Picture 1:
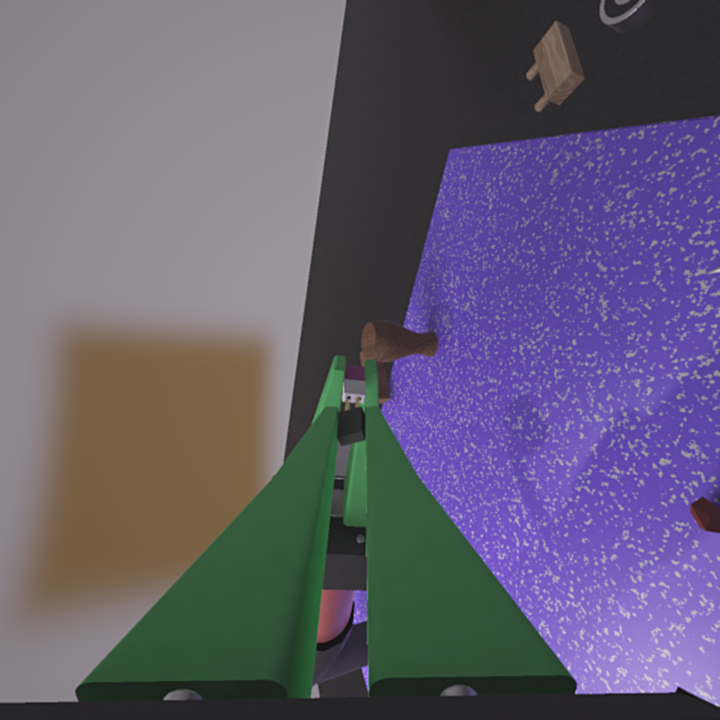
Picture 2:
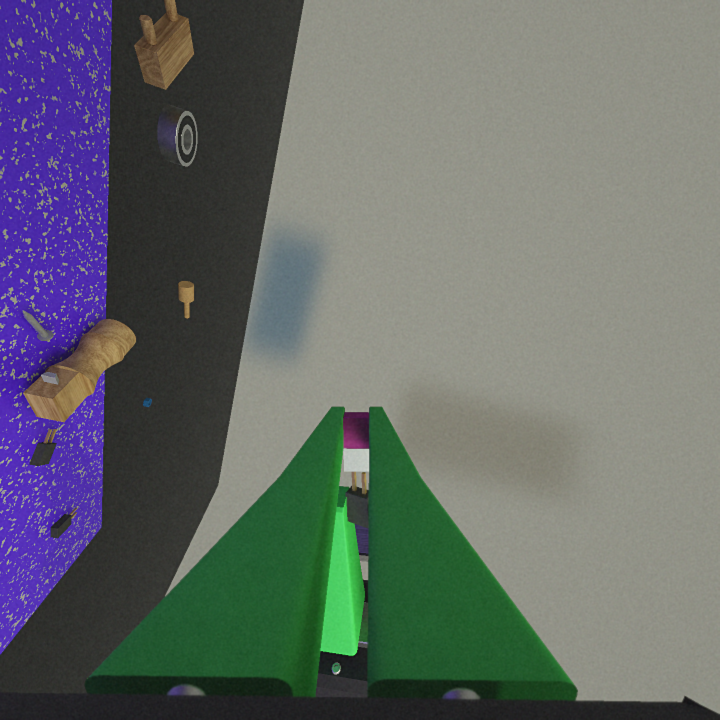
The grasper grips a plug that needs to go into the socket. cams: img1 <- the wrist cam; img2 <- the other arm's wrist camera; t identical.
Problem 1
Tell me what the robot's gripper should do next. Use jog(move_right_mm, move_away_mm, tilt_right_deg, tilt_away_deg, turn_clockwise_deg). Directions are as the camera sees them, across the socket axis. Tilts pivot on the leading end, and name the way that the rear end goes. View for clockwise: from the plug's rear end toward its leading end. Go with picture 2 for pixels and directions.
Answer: jog(-0.9, -0.9, -2, 0, 26)
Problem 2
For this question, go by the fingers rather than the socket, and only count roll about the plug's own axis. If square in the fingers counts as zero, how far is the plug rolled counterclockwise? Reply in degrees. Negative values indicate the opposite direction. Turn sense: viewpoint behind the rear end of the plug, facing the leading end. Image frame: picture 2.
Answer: +17.5
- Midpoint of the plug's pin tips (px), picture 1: [352, 399]
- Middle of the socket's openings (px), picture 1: [354, 398]
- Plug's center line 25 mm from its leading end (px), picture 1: [351, 436]
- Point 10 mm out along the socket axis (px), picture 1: [354, 411]
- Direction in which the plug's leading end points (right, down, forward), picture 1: [-0.01, -0.52, 0.85]
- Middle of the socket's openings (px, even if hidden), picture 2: [356, 468]
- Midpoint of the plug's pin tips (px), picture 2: [358, 471]
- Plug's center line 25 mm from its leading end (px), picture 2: [360, 518]
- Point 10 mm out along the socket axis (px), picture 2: [356, 487]
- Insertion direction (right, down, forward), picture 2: [0.00, -0.96, -0.27]
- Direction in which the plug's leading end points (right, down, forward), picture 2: [-0.03, -0.96, -0.27]
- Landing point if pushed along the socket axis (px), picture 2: [358, 467]
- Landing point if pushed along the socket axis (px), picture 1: [352, 396]
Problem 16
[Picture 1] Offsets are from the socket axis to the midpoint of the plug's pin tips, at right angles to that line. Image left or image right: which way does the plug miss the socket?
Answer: Image left
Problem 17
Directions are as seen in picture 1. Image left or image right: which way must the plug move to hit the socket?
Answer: Image right
